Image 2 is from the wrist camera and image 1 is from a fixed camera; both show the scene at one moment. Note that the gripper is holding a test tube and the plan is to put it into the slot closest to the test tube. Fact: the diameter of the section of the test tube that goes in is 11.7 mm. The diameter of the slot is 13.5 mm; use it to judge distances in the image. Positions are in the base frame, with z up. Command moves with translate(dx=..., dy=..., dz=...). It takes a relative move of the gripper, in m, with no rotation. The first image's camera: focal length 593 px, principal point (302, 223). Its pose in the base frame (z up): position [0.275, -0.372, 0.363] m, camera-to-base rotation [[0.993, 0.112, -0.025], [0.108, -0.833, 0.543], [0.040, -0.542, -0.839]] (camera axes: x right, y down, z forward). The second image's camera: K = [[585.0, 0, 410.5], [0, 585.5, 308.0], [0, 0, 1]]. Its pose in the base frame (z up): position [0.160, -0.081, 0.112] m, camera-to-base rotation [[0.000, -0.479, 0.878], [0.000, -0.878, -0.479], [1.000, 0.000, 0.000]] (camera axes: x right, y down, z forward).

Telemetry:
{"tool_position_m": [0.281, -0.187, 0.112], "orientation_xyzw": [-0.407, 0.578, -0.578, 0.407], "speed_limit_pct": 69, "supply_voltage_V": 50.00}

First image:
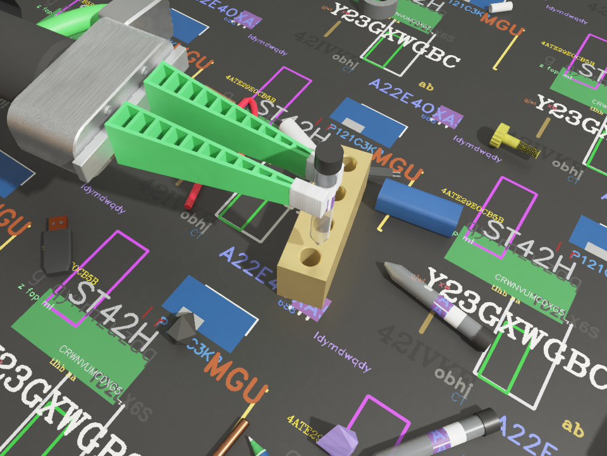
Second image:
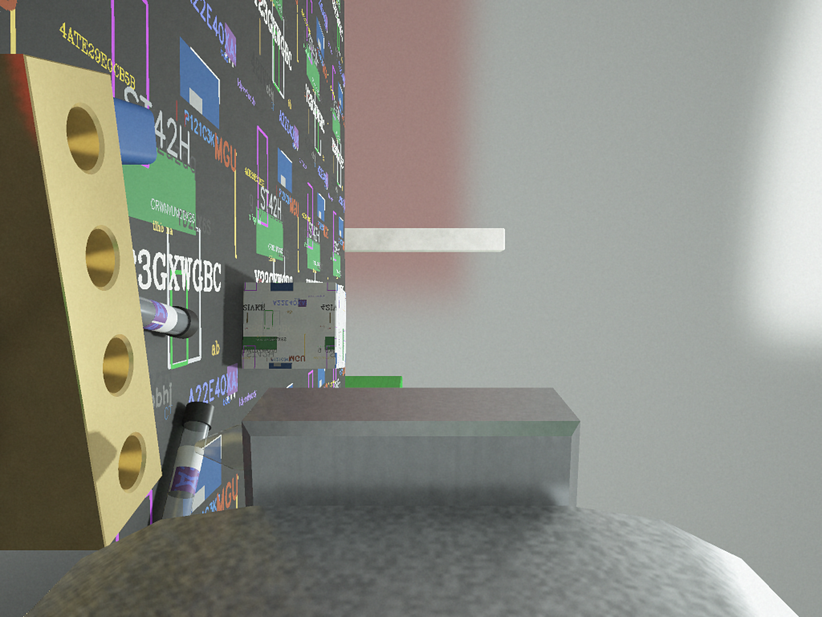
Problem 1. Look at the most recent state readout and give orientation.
[-0.407, 0.578, -0.578, 0.407]
